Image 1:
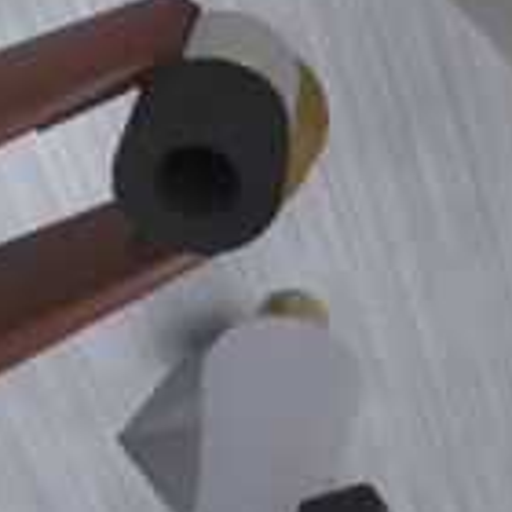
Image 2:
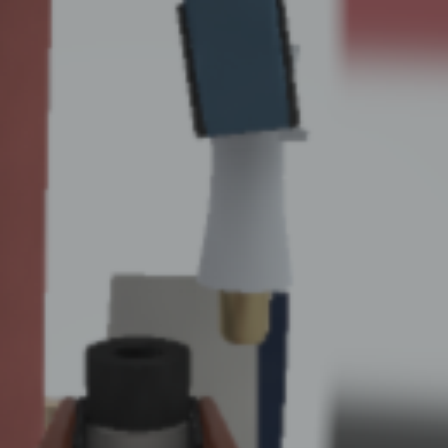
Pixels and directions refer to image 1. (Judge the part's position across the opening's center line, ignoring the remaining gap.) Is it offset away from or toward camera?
Away
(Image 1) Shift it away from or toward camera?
Toward
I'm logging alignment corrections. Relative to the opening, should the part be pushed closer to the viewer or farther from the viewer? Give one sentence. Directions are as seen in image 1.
It should be pushed closer to the viewer.
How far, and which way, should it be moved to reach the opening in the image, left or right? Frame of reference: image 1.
12.1 mm left
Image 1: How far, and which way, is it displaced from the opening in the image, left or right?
12.1 mm right
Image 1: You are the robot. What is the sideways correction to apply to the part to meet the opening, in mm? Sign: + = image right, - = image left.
-12.1 mm
